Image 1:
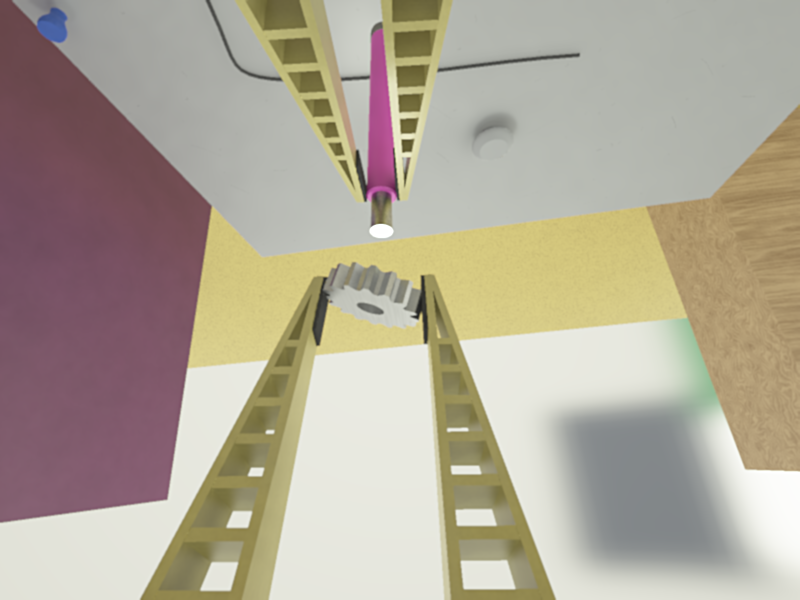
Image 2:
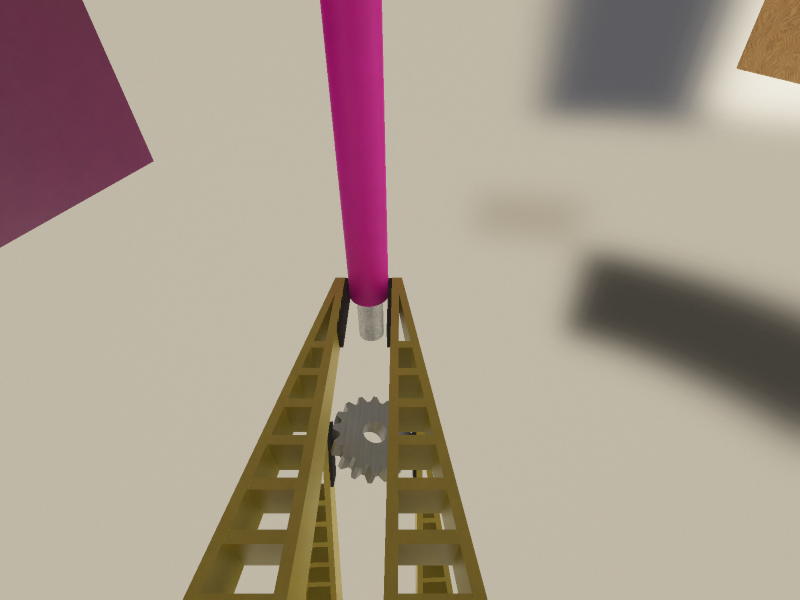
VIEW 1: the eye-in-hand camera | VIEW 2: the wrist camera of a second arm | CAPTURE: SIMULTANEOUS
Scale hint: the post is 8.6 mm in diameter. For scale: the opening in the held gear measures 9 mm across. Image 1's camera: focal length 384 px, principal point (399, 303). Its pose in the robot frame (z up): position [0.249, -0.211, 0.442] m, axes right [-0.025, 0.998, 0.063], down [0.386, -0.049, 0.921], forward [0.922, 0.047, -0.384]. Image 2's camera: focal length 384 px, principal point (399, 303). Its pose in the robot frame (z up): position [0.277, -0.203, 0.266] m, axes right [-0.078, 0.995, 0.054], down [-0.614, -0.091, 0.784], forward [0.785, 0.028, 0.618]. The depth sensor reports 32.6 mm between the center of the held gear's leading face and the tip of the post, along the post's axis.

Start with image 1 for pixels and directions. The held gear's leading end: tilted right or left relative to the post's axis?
right
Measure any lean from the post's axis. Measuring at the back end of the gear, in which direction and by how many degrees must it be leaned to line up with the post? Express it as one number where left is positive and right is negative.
-16°
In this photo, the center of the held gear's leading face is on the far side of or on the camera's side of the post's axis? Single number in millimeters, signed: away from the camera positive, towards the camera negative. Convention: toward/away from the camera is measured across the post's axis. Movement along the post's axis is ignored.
-18.2
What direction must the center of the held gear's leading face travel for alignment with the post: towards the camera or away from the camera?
away
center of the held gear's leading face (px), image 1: (377, 287)
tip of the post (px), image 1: (381, 231)
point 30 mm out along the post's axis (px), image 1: (380, 301)
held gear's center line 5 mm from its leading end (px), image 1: (372, 301)
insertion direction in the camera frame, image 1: [-0.01, -0.93, 0.38]
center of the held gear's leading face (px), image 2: (375, 431)
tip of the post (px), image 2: (371, 332)
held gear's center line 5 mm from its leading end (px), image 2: (371, 438)
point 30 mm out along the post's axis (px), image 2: (375, 387)
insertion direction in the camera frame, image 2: [0.00, -0.78, -0.62]
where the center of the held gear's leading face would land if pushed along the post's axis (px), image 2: (370, 372)
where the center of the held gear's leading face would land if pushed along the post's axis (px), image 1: (378, 202)
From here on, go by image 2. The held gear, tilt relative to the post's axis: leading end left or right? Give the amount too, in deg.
right, 16 deg
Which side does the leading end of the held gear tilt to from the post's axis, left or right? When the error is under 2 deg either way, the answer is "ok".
right
